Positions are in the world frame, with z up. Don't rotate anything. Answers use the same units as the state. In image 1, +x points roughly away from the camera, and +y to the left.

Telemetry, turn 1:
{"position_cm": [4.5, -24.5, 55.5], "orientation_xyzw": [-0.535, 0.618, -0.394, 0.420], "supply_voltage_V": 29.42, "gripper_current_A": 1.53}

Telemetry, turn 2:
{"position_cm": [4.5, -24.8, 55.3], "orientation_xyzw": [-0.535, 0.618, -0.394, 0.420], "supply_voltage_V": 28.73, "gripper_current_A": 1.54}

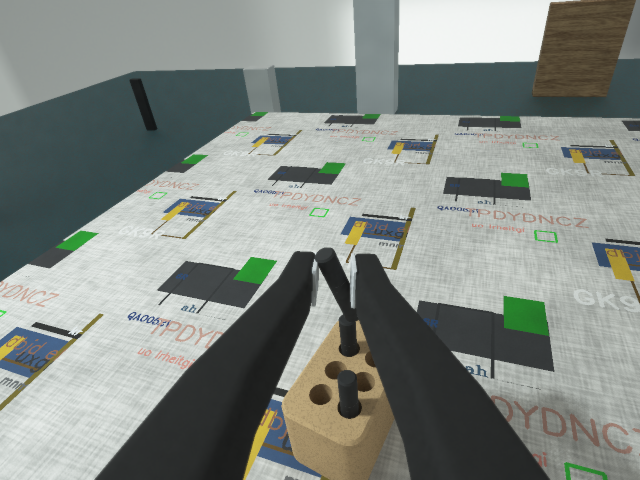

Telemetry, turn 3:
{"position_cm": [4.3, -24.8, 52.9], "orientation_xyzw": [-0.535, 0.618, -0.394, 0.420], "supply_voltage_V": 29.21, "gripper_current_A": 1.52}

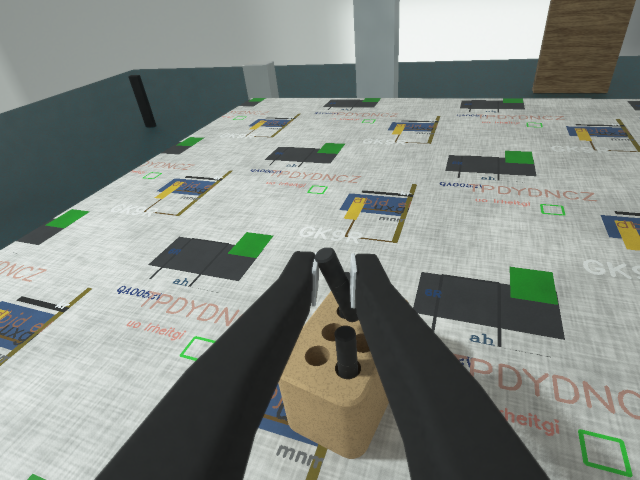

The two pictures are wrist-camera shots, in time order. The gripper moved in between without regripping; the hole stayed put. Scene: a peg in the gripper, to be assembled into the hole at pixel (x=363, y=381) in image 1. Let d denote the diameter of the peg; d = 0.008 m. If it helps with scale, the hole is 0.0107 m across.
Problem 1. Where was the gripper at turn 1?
[4.5, -24.5, 55.5]
